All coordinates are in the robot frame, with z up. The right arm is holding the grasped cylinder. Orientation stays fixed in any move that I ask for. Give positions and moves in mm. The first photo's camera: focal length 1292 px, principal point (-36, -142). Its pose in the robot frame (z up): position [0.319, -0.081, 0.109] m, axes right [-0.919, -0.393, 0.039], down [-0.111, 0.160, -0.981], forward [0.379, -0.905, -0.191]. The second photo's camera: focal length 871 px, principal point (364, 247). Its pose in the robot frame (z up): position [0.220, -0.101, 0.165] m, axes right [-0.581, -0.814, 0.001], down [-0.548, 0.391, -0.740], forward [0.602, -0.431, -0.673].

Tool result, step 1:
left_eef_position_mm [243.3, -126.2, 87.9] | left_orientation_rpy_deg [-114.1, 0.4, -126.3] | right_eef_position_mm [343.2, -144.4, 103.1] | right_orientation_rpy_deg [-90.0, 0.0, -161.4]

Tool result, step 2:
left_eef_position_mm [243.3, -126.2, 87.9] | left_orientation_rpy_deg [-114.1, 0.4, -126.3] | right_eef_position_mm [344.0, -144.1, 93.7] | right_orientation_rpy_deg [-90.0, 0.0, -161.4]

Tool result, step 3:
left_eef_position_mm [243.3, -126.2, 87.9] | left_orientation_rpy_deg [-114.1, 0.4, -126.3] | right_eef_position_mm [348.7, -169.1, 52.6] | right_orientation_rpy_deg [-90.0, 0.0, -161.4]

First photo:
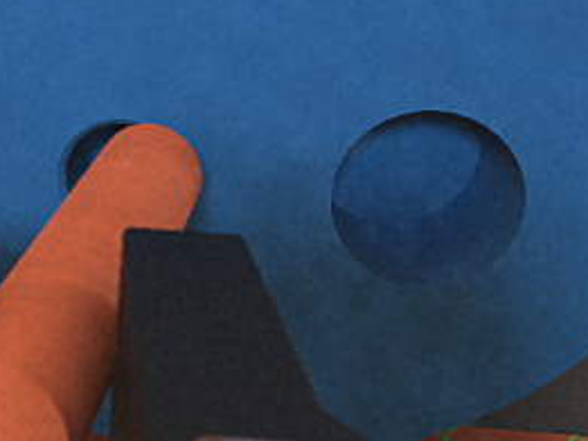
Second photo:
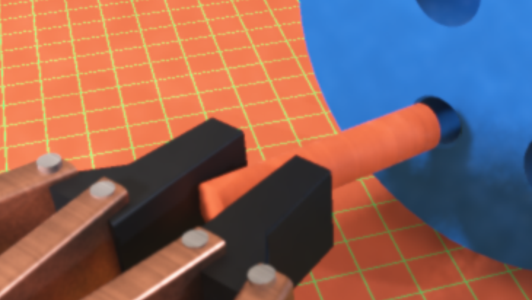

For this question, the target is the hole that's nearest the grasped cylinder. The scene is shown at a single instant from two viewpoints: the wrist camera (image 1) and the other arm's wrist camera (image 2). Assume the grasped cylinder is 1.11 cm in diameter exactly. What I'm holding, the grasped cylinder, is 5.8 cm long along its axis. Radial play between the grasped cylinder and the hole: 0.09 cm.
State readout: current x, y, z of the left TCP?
[243.3, -126.2, 87.9]
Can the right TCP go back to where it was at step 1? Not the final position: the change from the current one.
[-5.5, 24.7, 50.5]
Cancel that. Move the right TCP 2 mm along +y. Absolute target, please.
[348.7, -167.1, 52.6]
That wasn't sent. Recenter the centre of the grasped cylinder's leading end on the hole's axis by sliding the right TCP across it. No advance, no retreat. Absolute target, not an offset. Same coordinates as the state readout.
[351.1, -168.3, 47.2]
